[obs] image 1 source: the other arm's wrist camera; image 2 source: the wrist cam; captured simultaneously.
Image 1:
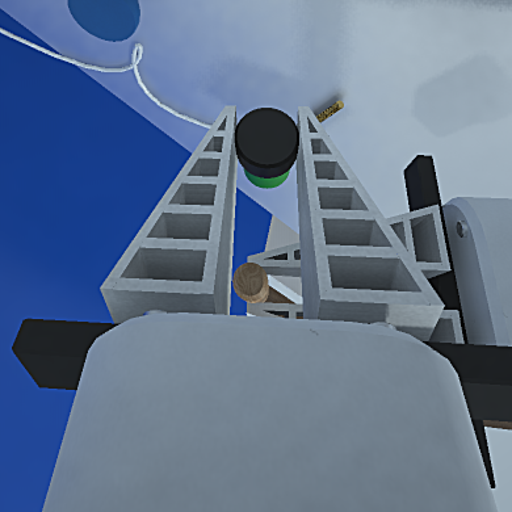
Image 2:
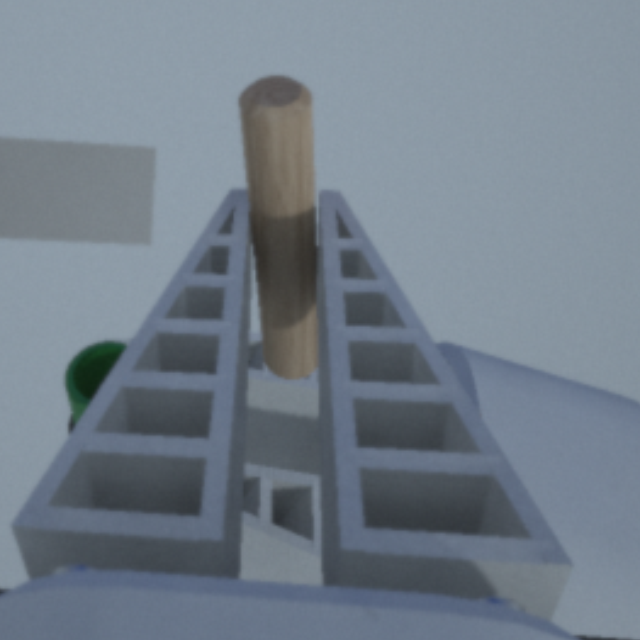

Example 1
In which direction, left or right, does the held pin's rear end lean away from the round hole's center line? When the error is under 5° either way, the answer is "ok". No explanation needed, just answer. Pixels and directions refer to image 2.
ok
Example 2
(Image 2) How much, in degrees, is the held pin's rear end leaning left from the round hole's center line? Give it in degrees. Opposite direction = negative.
3.0
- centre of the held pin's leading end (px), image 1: [250, 281]
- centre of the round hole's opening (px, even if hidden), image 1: [266, 165]
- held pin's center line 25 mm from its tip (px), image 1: [253, 286]
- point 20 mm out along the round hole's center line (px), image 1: [266, 184]
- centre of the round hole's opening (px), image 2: [104, 373]
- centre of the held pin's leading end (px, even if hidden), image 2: [292, 360]
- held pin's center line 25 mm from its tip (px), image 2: [285, 265]
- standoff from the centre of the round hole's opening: 0.3 mm
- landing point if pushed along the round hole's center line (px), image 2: [291, 361]
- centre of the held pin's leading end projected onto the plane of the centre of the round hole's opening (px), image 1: [250, 281]
